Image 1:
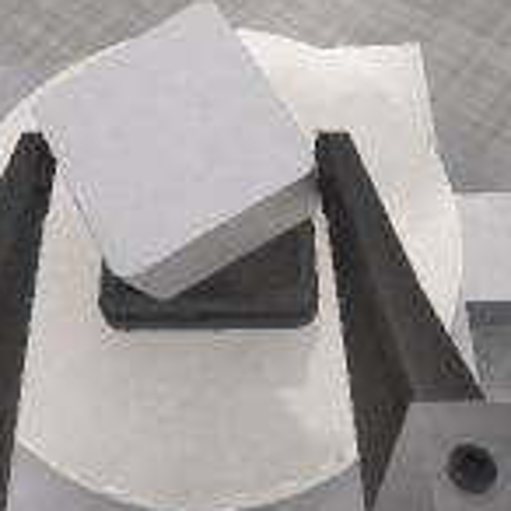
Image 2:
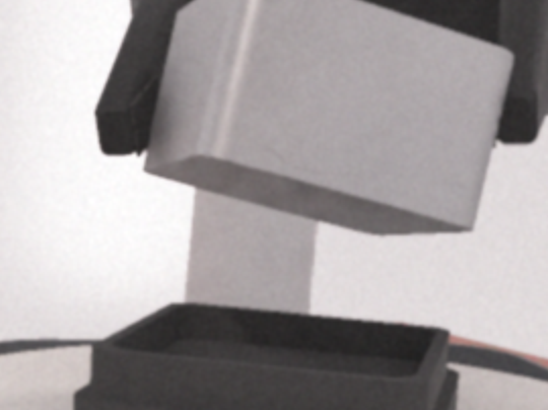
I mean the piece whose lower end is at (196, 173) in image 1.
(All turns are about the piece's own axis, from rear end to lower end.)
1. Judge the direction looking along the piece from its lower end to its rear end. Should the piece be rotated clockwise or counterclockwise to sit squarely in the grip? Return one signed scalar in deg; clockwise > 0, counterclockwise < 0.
-28.0
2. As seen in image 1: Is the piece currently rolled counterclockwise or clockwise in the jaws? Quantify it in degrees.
counterclockwise, 28.0°
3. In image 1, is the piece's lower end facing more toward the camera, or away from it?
away
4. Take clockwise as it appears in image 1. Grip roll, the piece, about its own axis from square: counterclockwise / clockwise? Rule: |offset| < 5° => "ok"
counterclockwise
